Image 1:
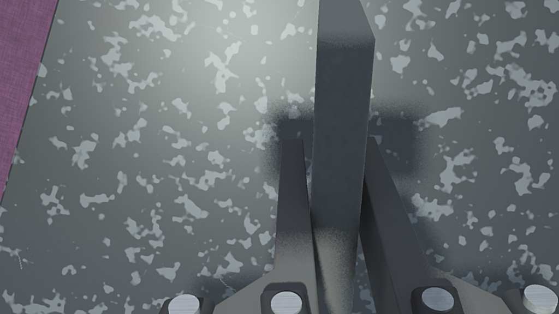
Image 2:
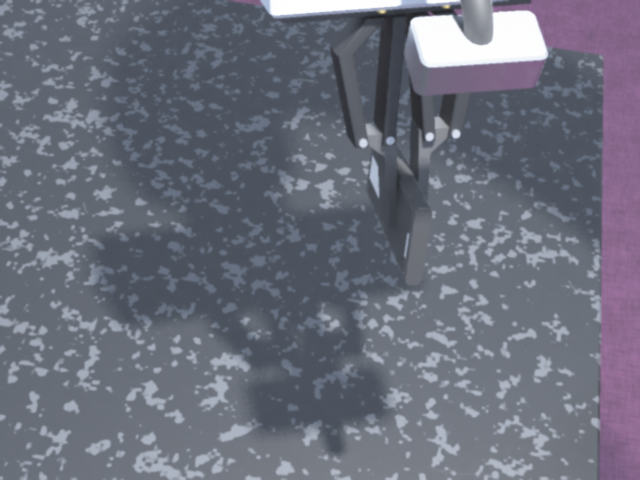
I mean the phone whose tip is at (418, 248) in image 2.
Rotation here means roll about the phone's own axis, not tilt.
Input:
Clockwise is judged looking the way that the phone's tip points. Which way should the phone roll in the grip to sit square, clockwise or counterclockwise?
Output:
Clockwise
